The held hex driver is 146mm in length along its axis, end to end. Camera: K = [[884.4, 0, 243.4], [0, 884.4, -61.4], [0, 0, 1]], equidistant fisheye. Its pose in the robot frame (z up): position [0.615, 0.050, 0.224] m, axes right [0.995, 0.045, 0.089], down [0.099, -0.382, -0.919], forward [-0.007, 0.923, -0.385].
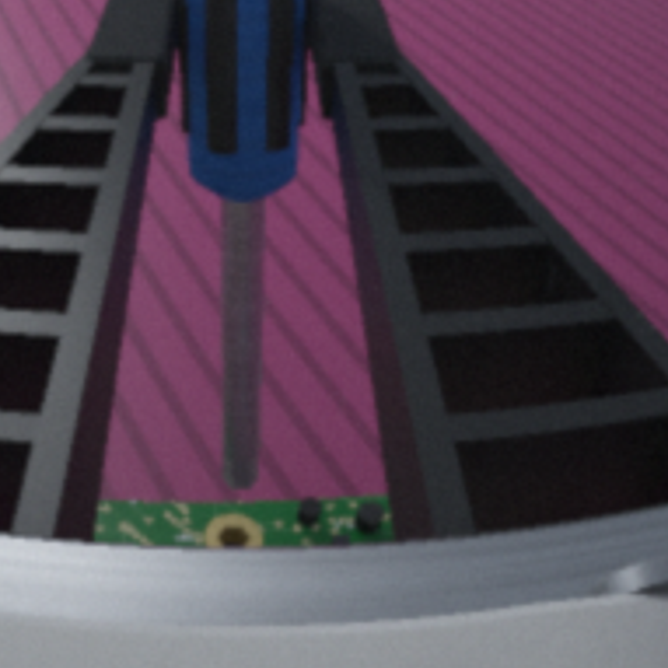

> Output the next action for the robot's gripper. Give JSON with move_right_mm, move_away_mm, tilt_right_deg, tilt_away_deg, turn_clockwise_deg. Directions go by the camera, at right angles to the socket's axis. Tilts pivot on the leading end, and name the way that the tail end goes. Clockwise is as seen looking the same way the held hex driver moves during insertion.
{"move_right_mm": 0.6, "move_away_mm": 2.6, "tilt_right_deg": 5, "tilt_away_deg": -4, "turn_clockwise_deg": -5}
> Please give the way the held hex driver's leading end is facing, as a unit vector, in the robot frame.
[0.09, -0.07, -0.99]
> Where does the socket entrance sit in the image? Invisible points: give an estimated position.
(233, 537)
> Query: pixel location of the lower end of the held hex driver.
(240, 479)
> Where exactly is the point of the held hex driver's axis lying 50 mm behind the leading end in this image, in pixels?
(242, 292)
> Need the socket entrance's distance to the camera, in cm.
20.5 cm
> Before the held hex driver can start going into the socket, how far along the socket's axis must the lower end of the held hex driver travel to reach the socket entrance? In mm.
29.1 mm
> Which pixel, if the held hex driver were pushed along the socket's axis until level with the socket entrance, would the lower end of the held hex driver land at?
(229, 547)
